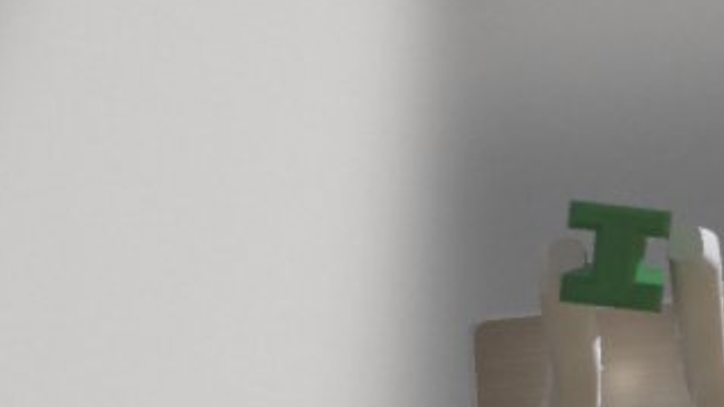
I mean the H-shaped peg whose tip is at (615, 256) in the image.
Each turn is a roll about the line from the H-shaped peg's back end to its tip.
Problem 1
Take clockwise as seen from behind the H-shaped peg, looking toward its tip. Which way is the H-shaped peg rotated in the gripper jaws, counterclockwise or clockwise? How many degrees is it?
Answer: Counterclockwise, 13°

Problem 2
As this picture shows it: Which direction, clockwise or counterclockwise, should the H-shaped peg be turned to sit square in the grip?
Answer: Counterclockwise
